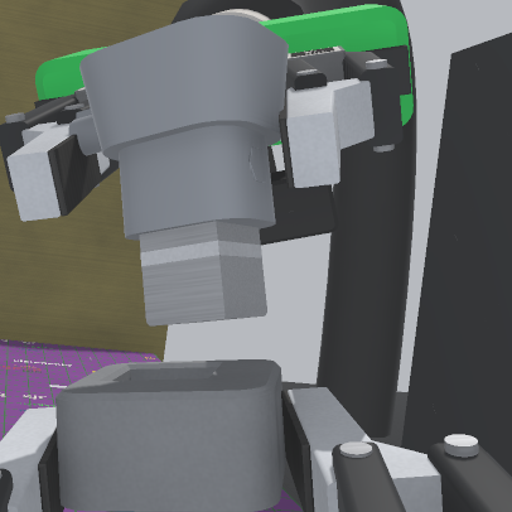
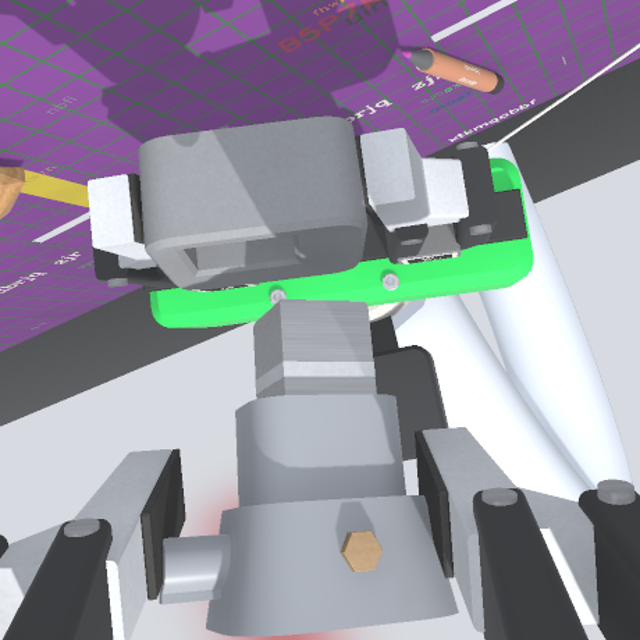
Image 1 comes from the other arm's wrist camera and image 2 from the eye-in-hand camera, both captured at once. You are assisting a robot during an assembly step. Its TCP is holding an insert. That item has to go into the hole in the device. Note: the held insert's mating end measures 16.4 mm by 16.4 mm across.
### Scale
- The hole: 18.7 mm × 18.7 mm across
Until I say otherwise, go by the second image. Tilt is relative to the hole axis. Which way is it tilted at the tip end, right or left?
right
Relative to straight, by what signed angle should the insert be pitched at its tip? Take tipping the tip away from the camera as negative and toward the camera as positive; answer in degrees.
+5°
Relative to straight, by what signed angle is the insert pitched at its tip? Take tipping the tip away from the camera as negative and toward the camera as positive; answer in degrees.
-5°
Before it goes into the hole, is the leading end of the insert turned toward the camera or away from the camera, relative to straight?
away
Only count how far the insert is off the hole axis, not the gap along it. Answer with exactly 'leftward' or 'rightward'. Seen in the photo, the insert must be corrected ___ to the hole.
leftward
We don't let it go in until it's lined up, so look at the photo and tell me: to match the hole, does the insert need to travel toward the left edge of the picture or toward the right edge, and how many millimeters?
Toward the left edge, 10.7 mm
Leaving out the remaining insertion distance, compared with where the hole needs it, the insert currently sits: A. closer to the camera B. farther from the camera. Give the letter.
B
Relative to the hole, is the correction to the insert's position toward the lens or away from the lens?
Toward the lens
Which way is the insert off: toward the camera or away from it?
Away from the camera, 6.7 mm.
